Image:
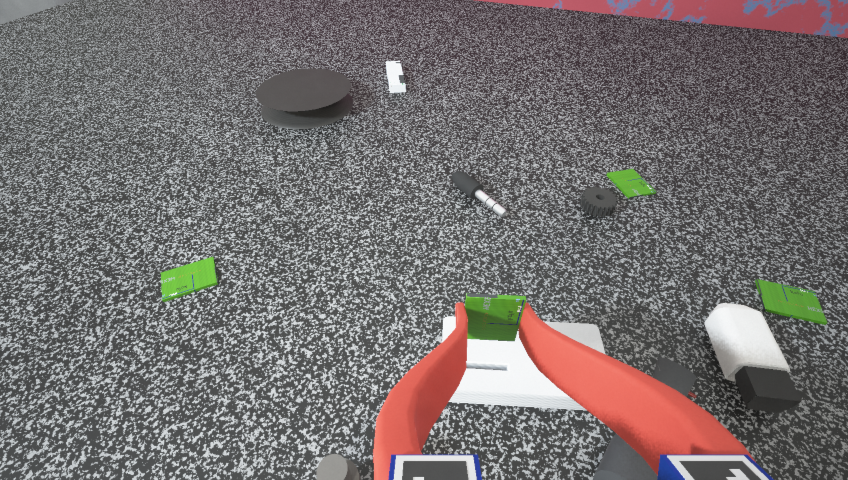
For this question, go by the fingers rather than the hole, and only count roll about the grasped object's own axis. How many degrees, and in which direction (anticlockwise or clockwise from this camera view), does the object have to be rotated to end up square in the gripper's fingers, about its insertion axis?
4°, anticlockwise
